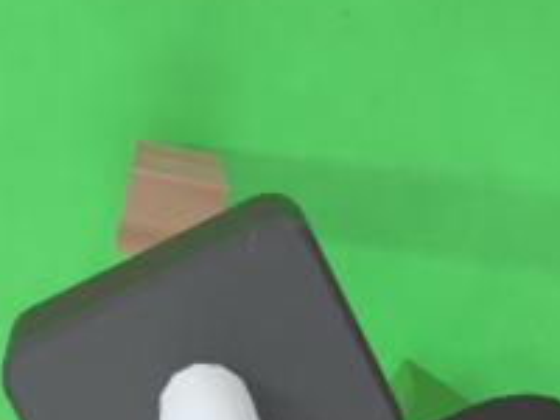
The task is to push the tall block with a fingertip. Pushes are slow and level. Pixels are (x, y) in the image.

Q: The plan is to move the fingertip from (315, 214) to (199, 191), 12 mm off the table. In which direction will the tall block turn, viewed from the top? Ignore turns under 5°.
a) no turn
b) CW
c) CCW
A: a
